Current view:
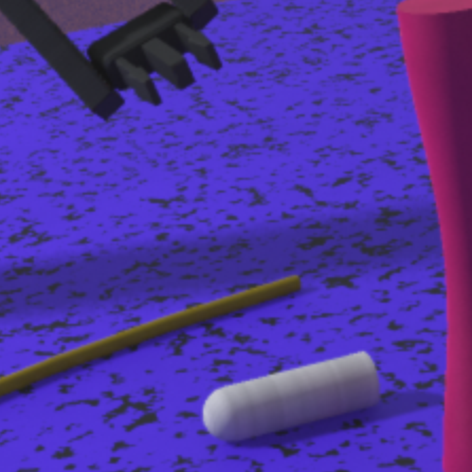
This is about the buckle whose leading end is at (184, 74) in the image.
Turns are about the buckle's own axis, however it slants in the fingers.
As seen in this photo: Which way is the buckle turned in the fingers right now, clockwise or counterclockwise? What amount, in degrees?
clockwise, 17 degrees

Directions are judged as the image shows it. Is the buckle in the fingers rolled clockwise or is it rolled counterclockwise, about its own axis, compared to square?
clockwise
